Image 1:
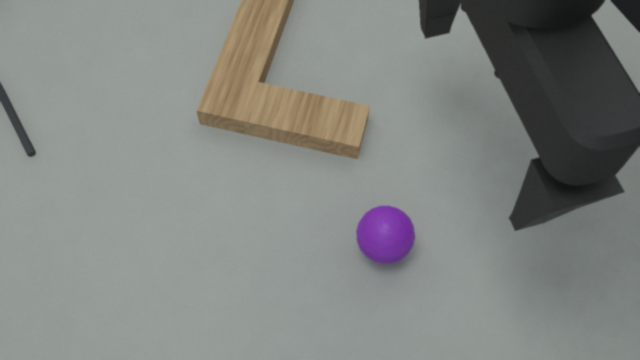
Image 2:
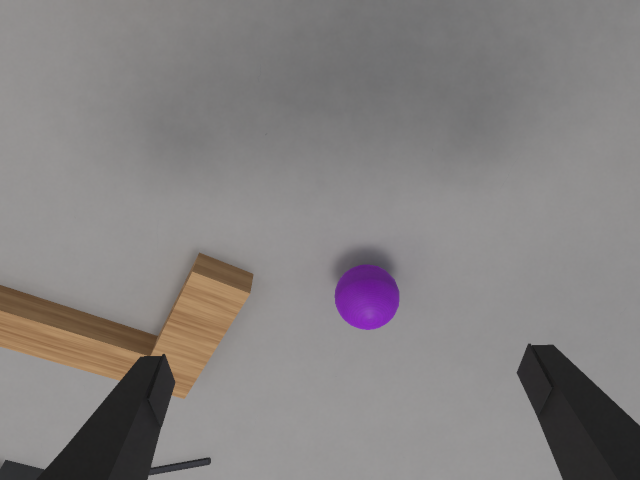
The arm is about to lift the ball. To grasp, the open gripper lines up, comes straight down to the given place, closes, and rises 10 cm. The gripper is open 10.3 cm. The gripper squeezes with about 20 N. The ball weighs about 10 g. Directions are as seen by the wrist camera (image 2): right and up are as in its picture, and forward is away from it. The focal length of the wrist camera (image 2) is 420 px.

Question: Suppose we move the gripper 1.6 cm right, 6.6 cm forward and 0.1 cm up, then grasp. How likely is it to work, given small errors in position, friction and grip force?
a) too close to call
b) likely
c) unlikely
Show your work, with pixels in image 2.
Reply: Open fingertips: (259, 321) and (488, 314)
Their height above the table: 3.5 cm
Way in: clear.
Between the pads: nothing. They close 0.3 cm short of it.
Answer: c
